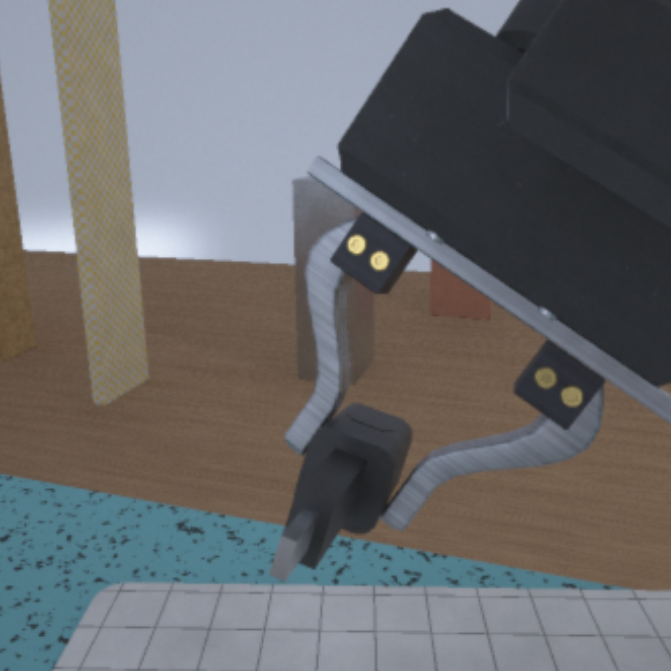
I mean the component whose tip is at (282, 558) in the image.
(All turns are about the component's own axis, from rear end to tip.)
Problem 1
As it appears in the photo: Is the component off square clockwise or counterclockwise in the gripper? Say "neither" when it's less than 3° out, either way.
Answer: Counterclockwise

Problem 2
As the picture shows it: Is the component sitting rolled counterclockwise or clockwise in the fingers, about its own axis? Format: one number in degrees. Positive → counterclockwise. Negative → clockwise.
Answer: +17

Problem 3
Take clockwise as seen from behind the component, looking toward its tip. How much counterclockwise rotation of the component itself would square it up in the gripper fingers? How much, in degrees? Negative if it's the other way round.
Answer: +17
